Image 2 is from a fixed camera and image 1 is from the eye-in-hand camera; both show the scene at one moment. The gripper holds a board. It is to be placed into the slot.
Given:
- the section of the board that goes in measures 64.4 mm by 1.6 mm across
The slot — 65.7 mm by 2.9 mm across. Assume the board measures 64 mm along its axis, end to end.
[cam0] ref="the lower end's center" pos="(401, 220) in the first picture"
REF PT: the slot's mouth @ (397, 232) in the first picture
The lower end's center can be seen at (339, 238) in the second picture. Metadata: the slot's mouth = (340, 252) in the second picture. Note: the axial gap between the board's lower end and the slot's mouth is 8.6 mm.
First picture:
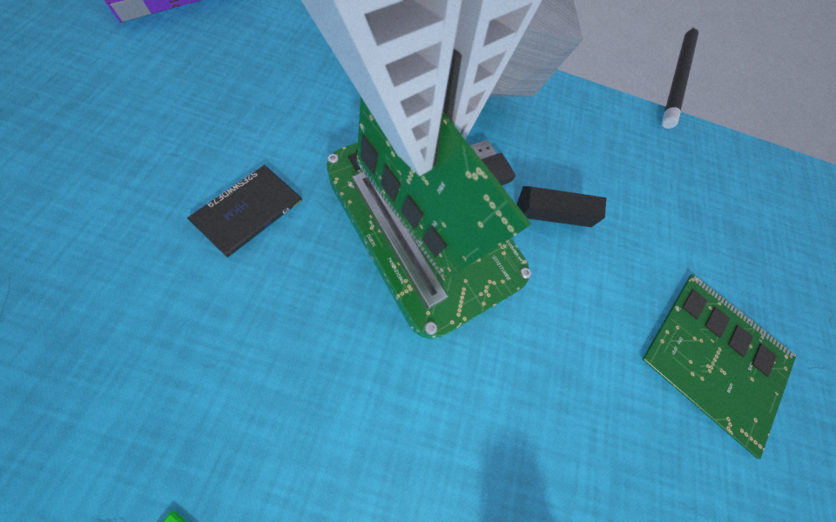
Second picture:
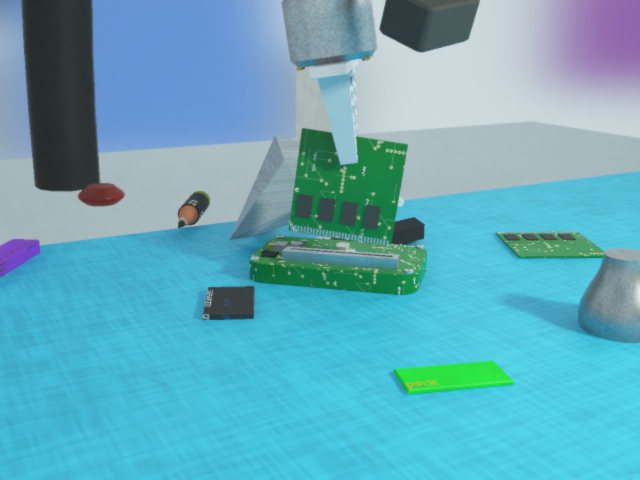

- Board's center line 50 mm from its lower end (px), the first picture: (430, 153)
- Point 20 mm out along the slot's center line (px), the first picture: (401, 210)
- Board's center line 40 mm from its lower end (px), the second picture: (348, 175)
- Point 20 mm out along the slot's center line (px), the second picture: (340, 221)
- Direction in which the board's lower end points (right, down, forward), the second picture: [-0.14, 0.95, 0.28]
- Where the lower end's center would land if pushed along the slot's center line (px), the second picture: (339, 251)
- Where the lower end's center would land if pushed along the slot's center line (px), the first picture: (399, 229)

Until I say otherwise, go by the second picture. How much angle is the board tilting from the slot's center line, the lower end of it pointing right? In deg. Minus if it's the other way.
-7.7

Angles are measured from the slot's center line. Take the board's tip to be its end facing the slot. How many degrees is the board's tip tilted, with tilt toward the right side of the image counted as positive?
-7.7°

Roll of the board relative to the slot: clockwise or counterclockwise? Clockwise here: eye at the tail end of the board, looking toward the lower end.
Counterclockwise

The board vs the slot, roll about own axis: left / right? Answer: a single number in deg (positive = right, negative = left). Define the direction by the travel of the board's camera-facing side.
8.2

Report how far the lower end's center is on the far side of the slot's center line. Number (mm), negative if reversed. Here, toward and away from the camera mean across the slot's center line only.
1.9

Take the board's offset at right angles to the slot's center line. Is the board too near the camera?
No
